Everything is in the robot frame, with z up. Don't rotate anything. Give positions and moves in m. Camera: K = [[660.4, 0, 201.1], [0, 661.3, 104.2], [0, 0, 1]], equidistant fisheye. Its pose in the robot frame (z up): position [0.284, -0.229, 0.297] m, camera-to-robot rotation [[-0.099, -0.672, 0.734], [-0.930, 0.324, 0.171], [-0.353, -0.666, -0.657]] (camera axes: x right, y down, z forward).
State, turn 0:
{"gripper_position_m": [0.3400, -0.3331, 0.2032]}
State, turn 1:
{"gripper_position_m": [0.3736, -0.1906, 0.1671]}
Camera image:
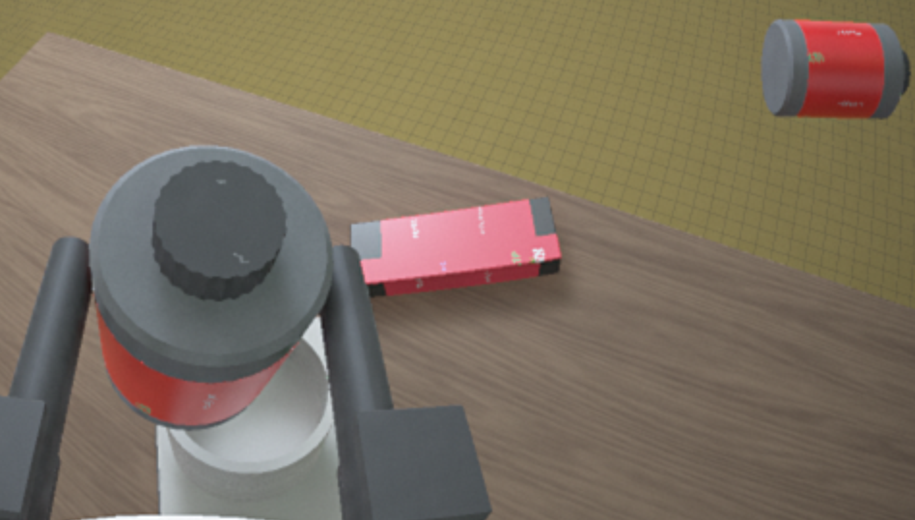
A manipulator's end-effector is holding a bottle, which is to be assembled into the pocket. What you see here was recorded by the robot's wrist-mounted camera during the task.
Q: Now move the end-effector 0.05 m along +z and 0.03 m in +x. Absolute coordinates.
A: [0.4036, -0.1906, 0.2171]
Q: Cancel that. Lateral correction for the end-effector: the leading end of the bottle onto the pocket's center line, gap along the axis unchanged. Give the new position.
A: [0.3724, -0.2100, 0.1606]
